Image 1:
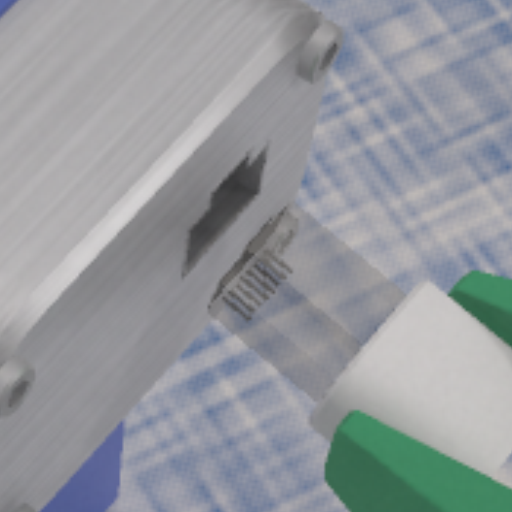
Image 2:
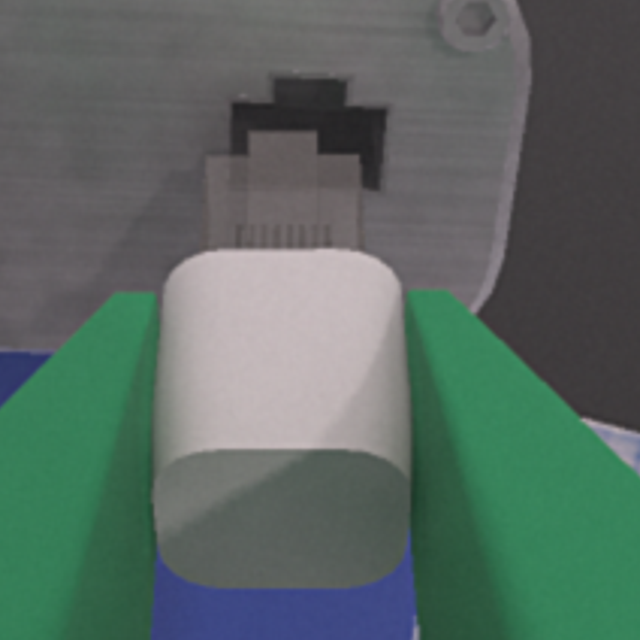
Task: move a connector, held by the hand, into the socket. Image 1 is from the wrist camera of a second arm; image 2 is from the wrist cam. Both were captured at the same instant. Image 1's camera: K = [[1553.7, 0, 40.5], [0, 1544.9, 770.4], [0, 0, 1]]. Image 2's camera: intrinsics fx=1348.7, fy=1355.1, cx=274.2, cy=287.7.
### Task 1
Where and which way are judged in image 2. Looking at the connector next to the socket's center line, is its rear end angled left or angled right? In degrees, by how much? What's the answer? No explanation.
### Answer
1° left
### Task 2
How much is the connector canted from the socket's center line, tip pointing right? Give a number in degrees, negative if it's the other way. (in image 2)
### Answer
+1
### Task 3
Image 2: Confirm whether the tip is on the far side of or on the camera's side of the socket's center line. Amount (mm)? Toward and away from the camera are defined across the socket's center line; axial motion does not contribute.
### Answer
1.3 mm to the far side
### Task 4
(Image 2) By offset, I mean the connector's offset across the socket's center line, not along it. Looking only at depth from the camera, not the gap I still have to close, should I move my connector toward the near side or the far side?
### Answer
Toward the near side.
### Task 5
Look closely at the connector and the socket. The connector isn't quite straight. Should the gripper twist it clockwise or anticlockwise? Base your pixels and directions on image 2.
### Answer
clockwise
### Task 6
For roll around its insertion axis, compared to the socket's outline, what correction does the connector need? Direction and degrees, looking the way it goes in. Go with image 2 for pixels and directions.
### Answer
Clockwise 3°
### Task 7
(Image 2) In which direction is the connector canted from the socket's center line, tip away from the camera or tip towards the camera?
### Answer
towards
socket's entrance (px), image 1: (224,211)
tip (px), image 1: (247,255)
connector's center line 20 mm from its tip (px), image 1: (401,382)
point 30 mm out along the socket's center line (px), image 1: (474,376)
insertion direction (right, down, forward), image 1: [-0.78, -0.60, 0.19]
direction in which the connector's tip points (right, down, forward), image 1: [-0.77, -0.64, 0.02]
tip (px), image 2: (283,187)
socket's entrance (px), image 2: (306,146)
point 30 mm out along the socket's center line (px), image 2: (316,366)
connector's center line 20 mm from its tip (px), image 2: (282,374)
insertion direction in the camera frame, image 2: [0.00, -0.53, 0.85]
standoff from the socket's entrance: 4.4 mm
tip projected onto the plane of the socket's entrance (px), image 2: (282,161)
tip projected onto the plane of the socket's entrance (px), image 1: (212,232)
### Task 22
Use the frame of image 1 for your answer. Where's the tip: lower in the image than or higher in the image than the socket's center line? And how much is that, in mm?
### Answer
2.3 mm lower
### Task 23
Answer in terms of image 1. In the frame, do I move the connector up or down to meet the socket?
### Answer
up
